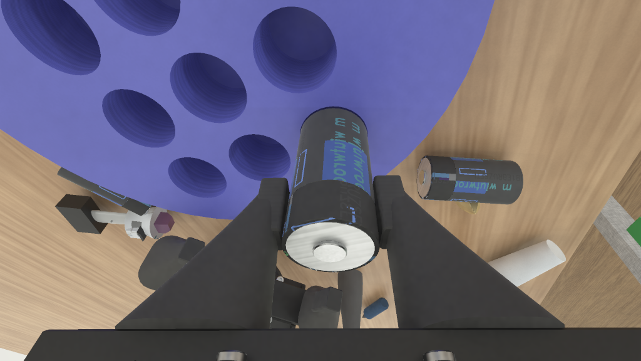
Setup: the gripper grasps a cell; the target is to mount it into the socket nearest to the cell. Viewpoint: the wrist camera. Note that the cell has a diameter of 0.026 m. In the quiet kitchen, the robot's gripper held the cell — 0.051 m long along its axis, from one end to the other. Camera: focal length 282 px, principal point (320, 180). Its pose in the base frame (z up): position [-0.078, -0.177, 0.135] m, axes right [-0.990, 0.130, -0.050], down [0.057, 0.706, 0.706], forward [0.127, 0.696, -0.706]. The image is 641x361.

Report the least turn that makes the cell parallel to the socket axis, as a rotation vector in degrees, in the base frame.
[0, 0, 0]
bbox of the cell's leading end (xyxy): [300, 107, 367, 162]
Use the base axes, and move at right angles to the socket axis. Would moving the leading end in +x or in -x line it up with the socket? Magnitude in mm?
0.0 mm
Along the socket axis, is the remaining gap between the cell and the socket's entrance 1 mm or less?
yes
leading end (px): (333, 137)
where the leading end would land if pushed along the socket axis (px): (333, 136)
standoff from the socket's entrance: 0.5 mm
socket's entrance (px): (333, 136)
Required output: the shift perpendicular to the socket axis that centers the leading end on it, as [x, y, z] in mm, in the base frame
[0.0, 0.0, 0.0]
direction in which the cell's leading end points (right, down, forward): [0.05, -0.70, 0.71]
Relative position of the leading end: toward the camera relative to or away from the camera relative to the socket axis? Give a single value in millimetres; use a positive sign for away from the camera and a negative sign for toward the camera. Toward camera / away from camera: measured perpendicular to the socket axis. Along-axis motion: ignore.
0.0
